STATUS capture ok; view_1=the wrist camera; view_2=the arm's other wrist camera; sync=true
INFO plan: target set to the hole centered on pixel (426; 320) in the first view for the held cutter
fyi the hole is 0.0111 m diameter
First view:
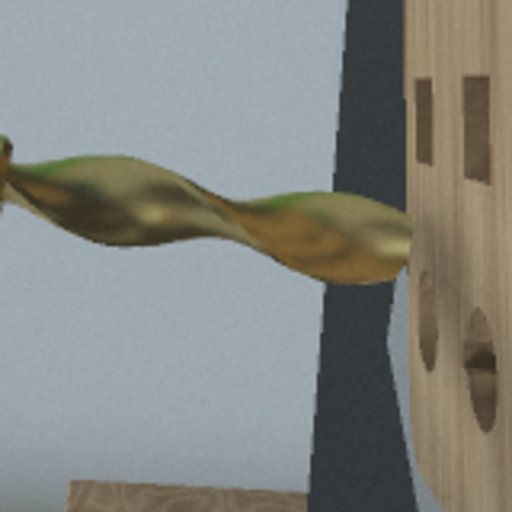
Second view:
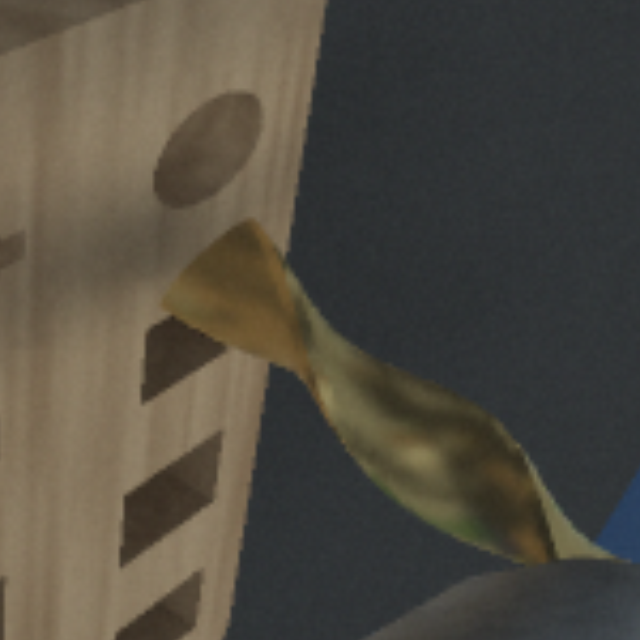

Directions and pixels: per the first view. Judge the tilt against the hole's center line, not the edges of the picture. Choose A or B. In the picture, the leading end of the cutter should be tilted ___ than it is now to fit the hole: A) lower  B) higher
B
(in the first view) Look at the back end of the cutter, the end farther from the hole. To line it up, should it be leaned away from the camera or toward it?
Away
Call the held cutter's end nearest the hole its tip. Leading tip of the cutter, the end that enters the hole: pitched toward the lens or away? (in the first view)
Away
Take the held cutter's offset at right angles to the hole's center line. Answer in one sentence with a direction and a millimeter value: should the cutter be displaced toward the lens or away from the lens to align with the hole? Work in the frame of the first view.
It should be displaced 4.3 mm away from the lens.
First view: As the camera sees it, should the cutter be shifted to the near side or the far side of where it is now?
the far side
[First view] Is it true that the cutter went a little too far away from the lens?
No
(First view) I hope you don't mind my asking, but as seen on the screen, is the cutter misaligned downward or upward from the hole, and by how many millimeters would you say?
Upward, 7.7 mm
